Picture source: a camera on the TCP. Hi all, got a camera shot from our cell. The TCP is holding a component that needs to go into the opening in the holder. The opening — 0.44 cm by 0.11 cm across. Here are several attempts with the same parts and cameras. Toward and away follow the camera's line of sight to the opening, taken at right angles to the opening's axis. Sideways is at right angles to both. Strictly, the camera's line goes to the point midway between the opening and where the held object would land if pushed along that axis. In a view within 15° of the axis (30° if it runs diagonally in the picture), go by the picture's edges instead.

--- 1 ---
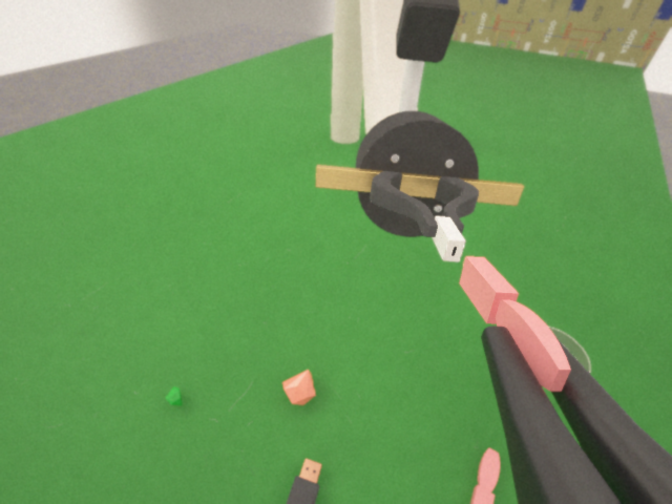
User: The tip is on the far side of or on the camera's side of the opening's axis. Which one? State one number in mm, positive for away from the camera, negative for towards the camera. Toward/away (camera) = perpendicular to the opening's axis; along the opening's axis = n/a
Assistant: -0.9
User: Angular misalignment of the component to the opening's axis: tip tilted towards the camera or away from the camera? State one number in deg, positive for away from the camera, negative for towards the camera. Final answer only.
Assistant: 3
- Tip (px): (464, 261)
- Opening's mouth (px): (454, 251)

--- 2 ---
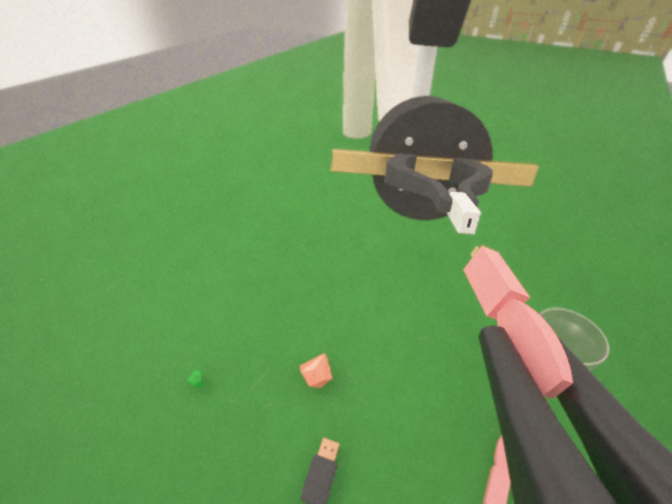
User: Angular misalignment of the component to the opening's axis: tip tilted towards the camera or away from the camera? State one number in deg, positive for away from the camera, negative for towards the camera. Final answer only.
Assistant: -3
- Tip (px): (474, 250)
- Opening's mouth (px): (469, 222)

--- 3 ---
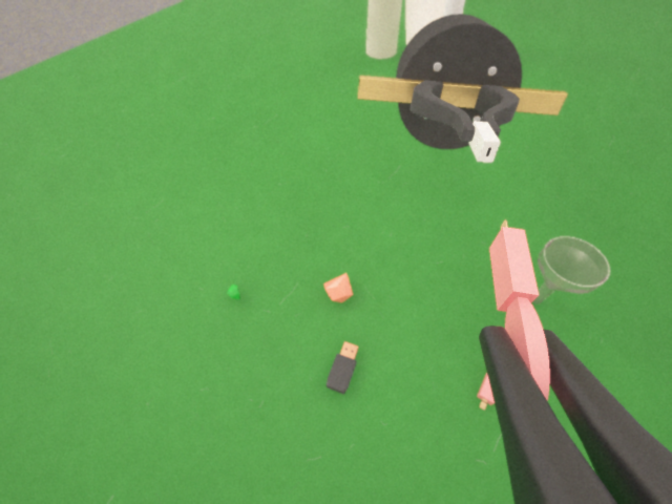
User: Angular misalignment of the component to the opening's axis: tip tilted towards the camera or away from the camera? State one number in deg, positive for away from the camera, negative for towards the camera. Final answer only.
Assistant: -6
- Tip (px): (503, 223)
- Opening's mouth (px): (488, 152)

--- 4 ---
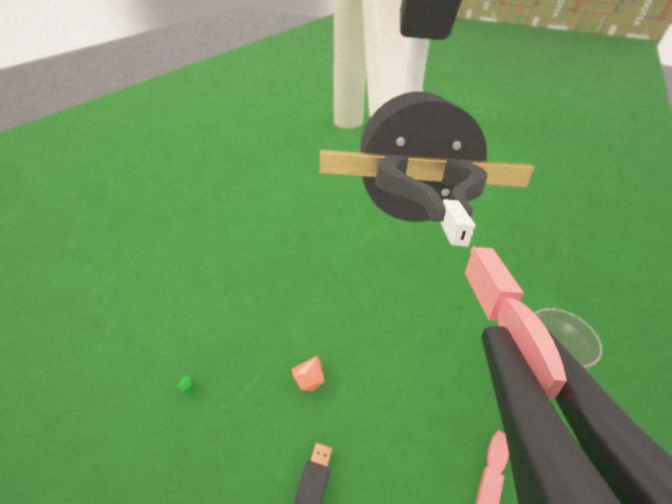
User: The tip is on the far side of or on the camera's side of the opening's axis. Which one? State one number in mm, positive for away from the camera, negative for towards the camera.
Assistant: 0.0
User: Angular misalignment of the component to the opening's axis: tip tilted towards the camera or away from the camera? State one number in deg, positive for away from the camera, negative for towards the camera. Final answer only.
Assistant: 0
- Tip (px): (472, 250)
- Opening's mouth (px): (463, 235)

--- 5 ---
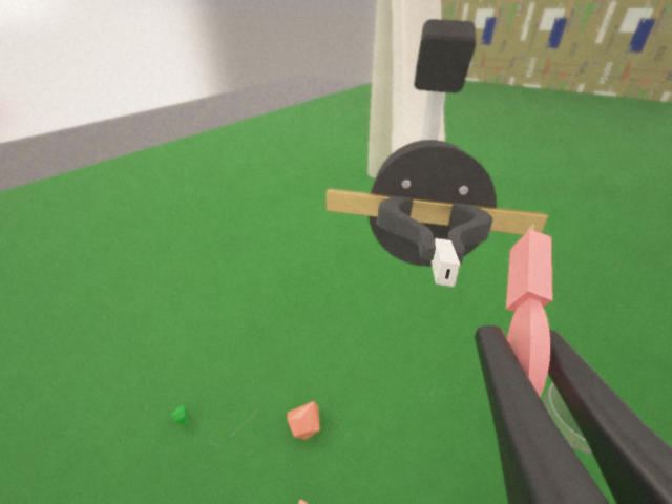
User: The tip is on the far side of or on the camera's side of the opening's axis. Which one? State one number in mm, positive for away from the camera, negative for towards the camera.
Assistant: -3.1
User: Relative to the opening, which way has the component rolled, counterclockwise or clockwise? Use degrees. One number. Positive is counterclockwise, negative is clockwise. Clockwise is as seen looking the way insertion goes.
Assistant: -12
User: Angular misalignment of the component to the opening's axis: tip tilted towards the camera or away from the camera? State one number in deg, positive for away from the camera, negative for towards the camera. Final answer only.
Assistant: -16
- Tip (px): (530, 228)
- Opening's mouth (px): (447, 274)

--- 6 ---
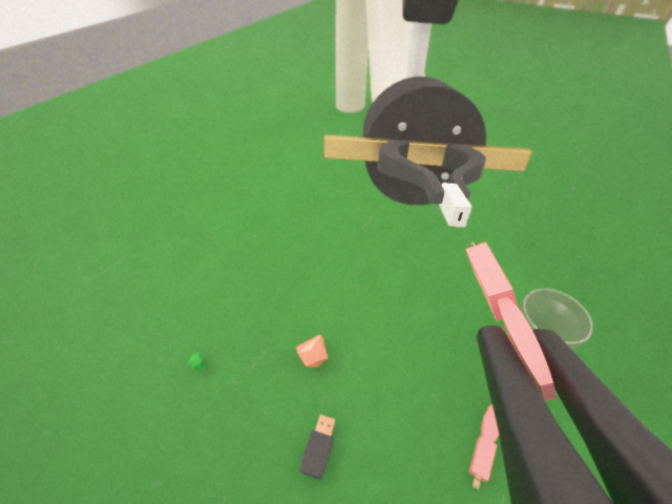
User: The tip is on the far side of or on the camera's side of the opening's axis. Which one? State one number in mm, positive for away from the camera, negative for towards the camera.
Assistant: -0.8
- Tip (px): (473, 246)
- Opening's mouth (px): (460, 216)

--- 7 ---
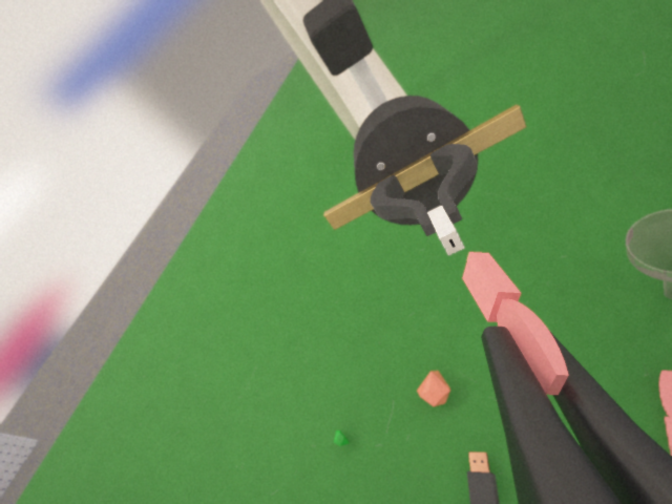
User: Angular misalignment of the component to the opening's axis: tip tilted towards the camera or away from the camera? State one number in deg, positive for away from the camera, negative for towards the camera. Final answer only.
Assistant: 3
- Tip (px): (468, 256)
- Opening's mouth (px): (452, 243)

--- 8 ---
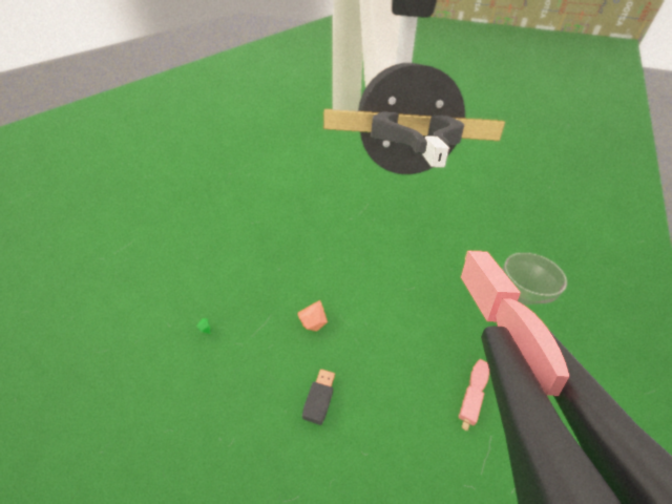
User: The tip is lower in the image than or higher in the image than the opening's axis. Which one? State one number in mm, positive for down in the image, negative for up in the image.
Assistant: 19.8
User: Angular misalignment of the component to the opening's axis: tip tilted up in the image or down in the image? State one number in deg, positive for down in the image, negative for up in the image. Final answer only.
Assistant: 2
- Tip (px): (467, 255)
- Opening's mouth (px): (440, 157)
